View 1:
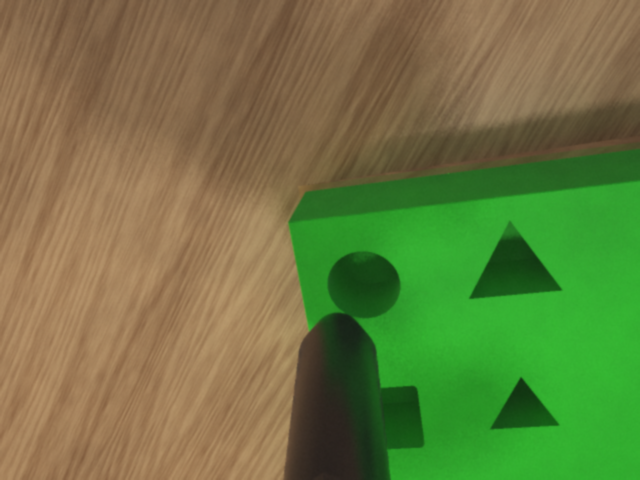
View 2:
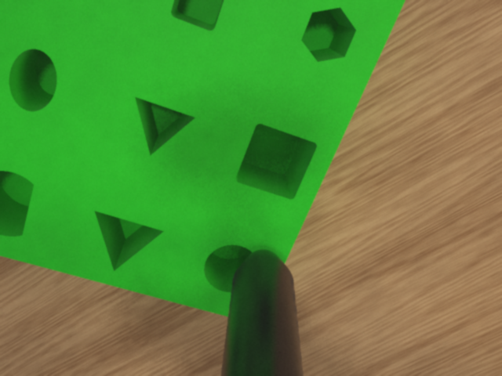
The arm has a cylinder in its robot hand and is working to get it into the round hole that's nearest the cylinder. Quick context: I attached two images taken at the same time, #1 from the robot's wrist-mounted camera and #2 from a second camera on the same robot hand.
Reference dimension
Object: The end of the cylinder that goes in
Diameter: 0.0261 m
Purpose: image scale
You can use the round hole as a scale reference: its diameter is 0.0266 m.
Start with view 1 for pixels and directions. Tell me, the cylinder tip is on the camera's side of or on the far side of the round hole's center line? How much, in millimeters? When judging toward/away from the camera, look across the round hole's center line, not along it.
15 mm to the far side

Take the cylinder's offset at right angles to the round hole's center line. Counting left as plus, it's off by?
6 mm

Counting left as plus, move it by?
-6 mm

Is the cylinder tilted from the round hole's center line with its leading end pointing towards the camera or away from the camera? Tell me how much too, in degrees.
1° away

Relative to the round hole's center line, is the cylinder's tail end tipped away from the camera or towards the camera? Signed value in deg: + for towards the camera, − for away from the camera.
1

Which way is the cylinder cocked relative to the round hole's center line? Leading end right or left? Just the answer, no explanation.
Left

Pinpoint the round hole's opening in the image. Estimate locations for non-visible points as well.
(363, 285)

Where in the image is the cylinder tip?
(337, 333)

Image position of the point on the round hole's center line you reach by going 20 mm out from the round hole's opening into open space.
(359, 310)

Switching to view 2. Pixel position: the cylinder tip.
(263, 266)

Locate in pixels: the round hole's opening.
(231, 269)

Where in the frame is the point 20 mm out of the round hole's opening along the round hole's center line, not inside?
(233, 293)

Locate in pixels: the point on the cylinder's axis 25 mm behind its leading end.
(262, 296)

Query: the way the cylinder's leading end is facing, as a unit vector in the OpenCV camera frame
[0.03, -0.34, 0.94]

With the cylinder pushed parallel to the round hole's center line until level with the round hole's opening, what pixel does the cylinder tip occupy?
(261, 253)

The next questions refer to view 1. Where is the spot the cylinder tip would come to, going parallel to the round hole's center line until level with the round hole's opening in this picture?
(340, 319)

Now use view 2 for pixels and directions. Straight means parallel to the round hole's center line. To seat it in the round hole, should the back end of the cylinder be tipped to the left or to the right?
right

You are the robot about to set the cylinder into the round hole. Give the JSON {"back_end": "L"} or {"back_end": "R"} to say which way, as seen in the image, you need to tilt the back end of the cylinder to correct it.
{"back_end": "R"}
